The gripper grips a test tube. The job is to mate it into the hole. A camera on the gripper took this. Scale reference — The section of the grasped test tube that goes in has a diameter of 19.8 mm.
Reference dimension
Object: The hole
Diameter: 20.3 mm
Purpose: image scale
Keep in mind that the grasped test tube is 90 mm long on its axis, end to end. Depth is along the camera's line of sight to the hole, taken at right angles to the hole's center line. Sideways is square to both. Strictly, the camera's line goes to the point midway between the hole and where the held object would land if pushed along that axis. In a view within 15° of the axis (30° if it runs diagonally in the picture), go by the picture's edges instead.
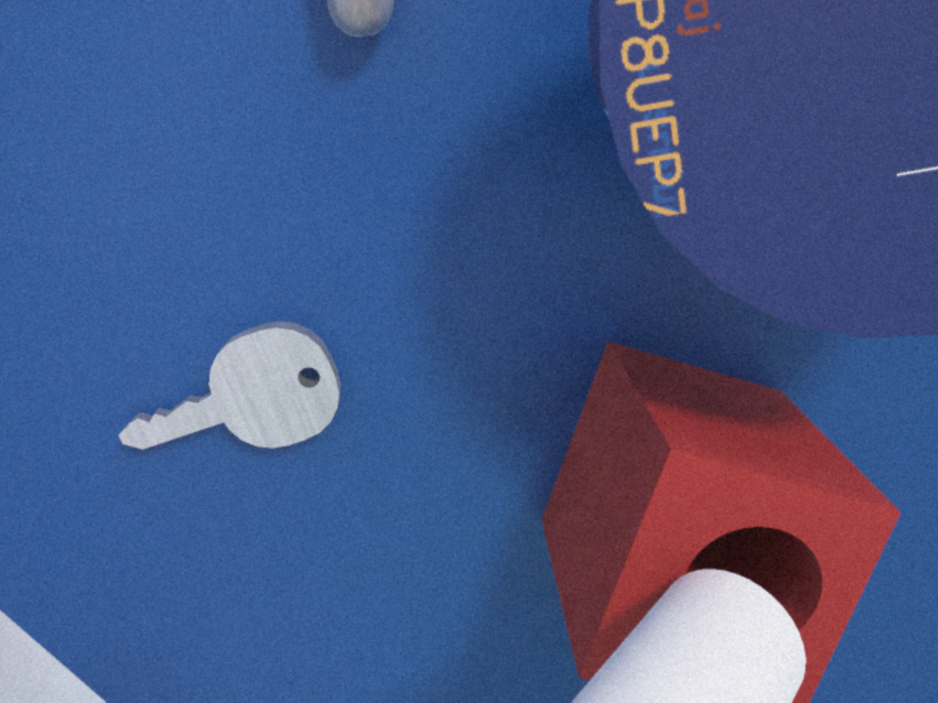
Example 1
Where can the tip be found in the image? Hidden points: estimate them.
(732, 635)
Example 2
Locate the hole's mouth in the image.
(751, 589)
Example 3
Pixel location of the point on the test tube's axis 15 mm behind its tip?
(691, 696)
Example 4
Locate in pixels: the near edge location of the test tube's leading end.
(711, 573)
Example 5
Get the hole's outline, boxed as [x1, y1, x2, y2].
[681, 527, 822, 649]
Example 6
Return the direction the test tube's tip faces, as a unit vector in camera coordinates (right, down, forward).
[0.61, -0.16, 0.78]
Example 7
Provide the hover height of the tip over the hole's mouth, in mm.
5.6 mm
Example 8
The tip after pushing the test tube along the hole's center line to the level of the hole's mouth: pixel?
(719, 608)
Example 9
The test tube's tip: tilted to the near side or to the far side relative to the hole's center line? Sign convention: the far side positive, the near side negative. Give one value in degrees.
+23
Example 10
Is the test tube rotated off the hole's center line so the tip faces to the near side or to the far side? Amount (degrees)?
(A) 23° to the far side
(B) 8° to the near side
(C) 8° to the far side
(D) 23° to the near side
A
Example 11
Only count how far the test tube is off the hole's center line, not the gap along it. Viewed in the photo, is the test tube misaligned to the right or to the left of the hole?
Left
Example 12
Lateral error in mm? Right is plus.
-5.4 mm
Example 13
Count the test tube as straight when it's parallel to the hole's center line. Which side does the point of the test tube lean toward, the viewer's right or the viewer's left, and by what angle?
The viewer's right, 31°
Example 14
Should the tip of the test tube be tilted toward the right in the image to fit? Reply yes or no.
no
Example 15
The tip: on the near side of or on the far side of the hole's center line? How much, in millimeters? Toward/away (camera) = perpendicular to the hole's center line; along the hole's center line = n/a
far side, 0.5 mm
